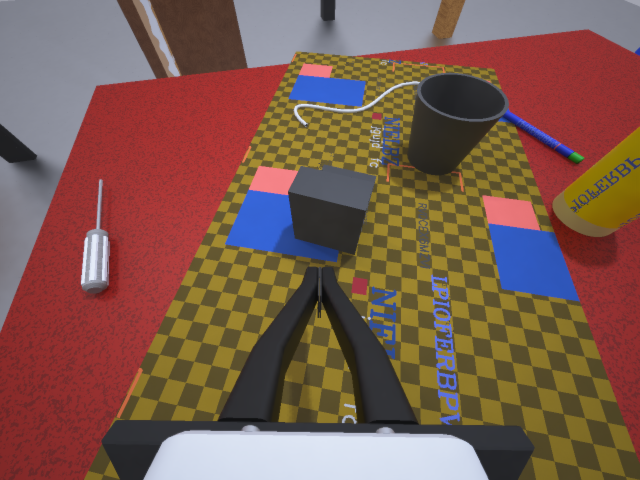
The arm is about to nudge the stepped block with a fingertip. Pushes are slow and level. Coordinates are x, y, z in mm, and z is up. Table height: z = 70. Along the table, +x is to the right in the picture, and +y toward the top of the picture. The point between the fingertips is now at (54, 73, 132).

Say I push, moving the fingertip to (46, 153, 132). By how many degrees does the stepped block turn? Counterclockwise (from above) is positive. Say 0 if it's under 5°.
-15
